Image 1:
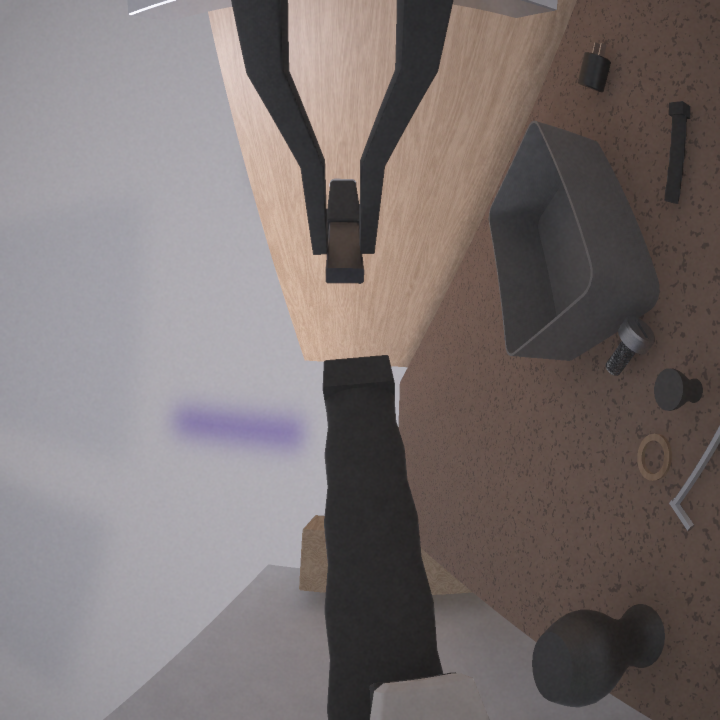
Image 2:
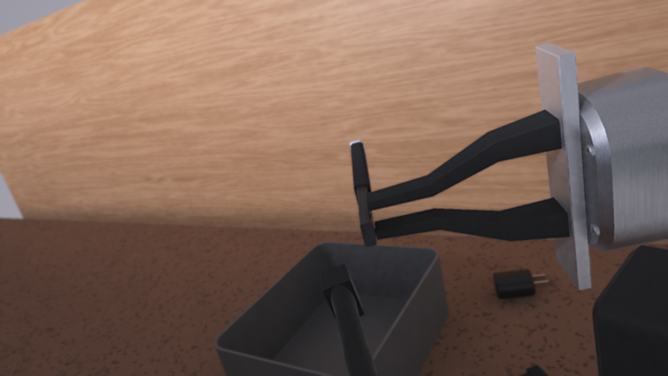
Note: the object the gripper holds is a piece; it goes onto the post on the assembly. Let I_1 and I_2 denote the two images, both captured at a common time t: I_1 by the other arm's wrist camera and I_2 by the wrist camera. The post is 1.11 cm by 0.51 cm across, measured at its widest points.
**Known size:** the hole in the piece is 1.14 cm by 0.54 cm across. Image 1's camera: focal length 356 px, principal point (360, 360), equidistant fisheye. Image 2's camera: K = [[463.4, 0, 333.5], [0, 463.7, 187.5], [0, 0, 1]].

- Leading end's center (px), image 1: (357, 373)
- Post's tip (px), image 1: (344, 275)
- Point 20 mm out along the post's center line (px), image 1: (345, 316)
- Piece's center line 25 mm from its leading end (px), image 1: (364, 447)
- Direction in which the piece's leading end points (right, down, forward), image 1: [-0.06, -0.56, 0.83]
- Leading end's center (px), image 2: (339, 285)
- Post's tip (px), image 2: (368, 234)
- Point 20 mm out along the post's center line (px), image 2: (371, 261)
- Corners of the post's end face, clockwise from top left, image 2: (359, 224), (371, 222), (377, 244), (365, 247)
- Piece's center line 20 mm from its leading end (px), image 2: (348, 319)
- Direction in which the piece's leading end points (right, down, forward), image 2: [-0.14, -0.38, 0.91]
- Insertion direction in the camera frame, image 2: [0.01, -0.41, 0.91]
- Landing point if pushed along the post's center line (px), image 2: (339, 247)
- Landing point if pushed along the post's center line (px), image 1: (354, 313)
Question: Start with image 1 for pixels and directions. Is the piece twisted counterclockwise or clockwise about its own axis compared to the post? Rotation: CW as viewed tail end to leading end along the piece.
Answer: Counterclockwise
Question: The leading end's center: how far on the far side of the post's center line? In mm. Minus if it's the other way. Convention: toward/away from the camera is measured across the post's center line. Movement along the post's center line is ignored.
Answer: 13
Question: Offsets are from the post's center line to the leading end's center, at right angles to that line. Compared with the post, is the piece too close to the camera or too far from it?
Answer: Too far
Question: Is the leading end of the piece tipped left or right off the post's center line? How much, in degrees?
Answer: 1 deg left
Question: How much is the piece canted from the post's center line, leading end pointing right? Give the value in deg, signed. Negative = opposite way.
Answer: -1
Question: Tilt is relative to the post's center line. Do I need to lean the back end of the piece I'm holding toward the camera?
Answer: No.
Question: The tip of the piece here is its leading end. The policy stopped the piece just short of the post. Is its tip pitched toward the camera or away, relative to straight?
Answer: Its tip is pitched away from the camera.
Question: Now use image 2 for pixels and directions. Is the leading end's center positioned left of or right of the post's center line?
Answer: Left
